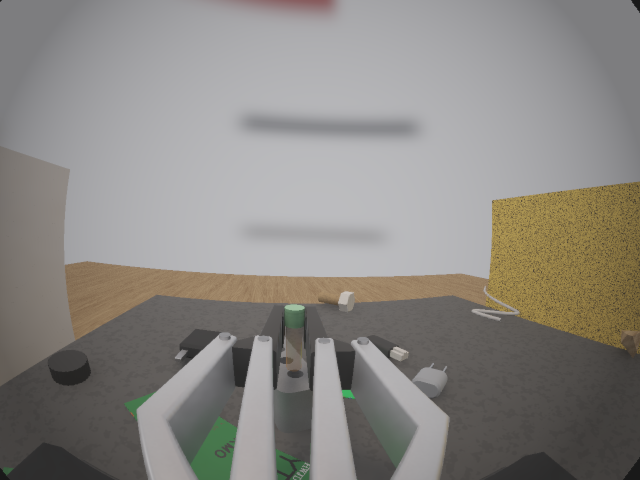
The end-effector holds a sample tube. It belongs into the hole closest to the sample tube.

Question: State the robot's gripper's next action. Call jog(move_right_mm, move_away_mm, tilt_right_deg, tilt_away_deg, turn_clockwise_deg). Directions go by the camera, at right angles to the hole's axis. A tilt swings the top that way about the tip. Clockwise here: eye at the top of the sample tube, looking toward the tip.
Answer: jog(1.0, 2.5, 0, 0, 0)

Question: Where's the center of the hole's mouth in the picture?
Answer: (295, 373)

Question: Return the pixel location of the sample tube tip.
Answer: (293, 367)

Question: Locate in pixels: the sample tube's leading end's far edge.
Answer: (293, 364)

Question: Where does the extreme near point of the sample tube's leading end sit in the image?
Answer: (293, 371)

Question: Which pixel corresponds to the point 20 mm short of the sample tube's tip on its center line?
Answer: (294, 339)

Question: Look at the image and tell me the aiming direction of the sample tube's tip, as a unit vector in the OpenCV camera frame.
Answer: [-0.04, 1.00, 0.00]

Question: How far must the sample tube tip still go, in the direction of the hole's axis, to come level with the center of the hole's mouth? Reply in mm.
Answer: 6.0 mm

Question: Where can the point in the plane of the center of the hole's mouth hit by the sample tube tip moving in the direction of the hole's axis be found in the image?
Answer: (293, 375)

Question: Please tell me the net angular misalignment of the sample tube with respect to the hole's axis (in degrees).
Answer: 0
